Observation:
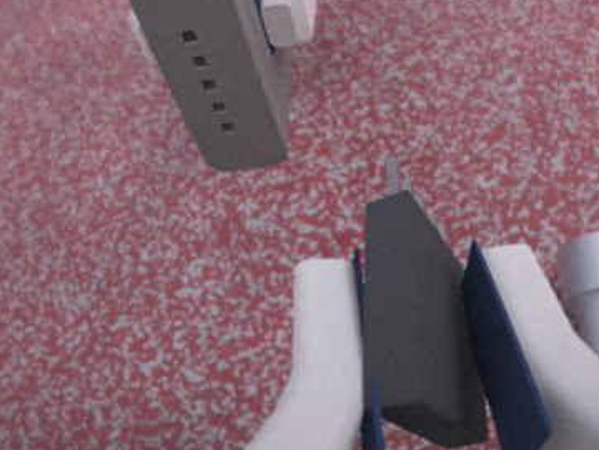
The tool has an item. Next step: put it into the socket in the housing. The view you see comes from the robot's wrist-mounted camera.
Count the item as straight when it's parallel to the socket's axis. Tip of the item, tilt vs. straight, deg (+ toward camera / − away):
-1.6°
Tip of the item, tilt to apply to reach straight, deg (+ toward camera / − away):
1.6°
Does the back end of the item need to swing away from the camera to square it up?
Yes
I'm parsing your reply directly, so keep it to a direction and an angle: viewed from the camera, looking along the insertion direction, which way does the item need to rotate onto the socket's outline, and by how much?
clockwise 18.6°
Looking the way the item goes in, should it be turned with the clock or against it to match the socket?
With it
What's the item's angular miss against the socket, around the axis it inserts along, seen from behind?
18.6 degrees counterclockwise
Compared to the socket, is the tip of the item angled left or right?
Right.
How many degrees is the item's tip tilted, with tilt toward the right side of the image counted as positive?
5.1°
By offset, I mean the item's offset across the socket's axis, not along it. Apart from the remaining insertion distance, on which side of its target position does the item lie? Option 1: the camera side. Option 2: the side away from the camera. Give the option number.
2
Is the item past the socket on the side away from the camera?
Yes
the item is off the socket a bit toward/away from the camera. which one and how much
away, 9.4 mm
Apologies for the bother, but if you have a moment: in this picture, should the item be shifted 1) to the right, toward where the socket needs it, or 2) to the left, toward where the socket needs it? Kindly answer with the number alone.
2
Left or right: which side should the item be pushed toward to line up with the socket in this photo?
left
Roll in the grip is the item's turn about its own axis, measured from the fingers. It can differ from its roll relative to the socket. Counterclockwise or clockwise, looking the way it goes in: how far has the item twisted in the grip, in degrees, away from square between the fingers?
counterclockwise, 31.0 degrees
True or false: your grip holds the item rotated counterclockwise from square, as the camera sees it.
True
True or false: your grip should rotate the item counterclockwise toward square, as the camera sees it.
False
